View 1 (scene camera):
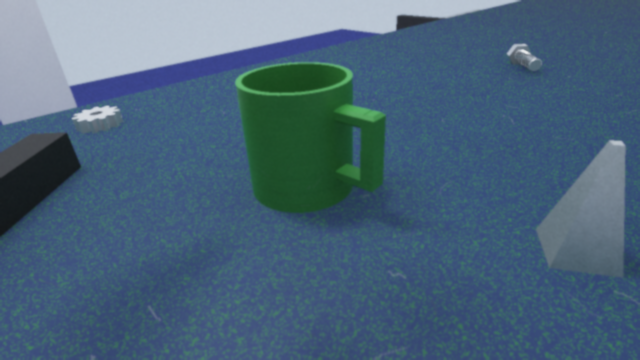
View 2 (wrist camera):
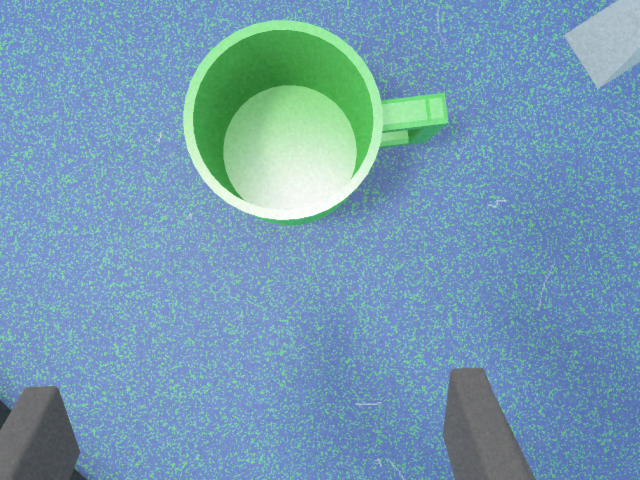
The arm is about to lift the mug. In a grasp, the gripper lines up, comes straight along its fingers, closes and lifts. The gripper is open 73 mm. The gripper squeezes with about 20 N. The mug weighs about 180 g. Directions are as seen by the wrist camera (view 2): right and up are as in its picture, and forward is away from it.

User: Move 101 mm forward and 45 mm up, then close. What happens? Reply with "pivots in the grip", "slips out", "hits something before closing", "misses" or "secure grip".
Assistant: slips out

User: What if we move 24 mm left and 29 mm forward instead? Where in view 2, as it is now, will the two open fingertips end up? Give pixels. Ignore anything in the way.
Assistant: [25, 382] and [322, 369]

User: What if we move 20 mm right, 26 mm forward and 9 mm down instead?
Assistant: [203, 421] and [506, 408]

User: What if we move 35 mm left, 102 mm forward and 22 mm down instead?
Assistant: [95, 392] and [291, 384]
